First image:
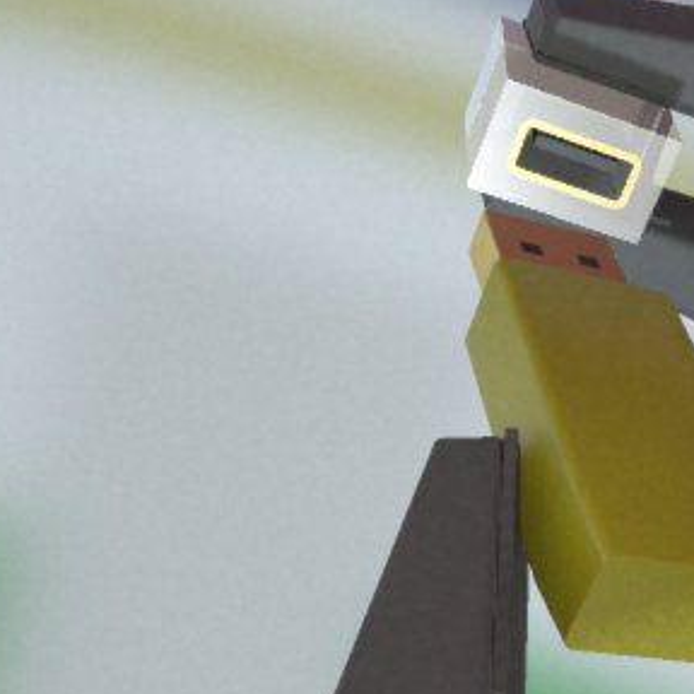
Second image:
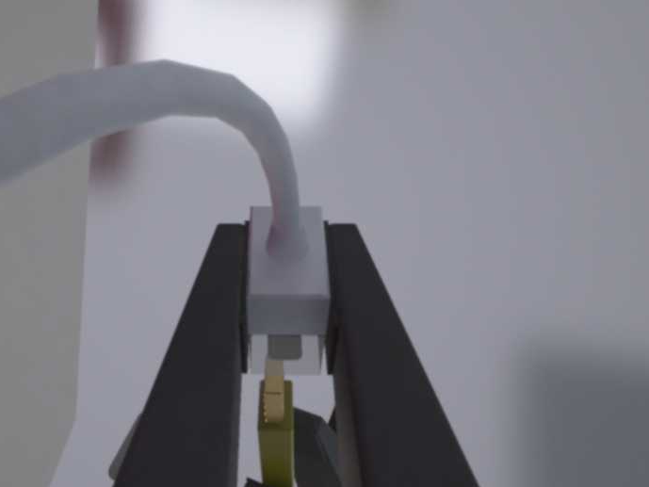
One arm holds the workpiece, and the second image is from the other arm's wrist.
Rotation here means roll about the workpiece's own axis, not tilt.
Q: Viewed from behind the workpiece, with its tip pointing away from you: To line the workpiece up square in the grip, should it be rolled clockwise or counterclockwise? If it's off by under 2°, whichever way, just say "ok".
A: Counterclockwise
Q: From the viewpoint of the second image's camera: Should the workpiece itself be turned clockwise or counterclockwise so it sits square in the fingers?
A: Clockwise
